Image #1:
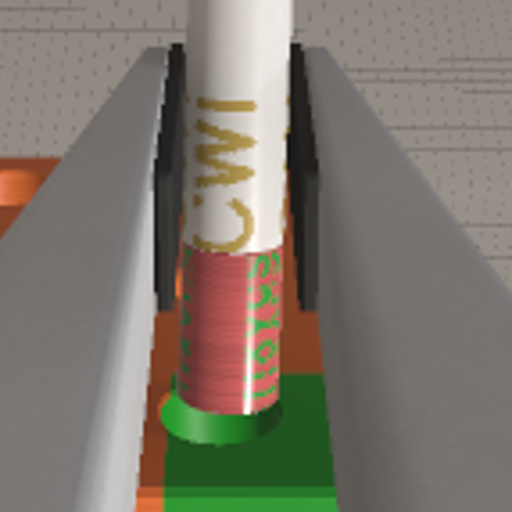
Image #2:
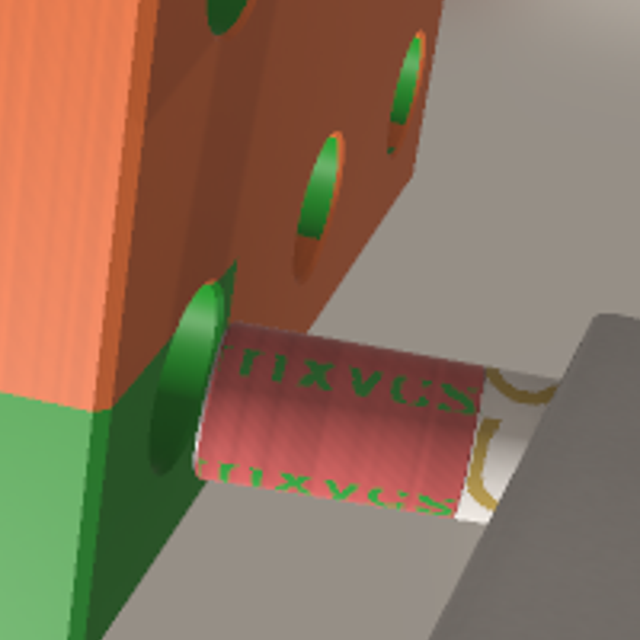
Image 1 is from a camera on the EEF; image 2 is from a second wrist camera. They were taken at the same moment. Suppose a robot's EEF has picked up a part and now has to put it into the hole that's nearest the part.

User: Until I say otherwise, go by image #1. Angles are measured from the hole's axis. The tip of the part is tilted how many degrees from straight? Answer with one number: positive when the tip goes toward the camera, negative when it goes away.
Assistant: +9°
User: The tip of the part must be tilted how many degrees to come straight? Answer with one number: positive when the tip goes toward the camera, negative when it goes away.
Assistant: -9°
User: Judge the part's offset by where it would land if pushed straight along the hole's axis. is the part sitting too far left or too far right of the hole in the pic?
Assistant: too far right
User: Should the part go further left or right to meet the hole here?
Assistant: left
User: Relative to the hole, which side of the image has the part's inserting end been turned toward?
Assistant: Left
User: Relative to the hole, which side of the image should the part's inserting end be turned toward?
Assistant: Right
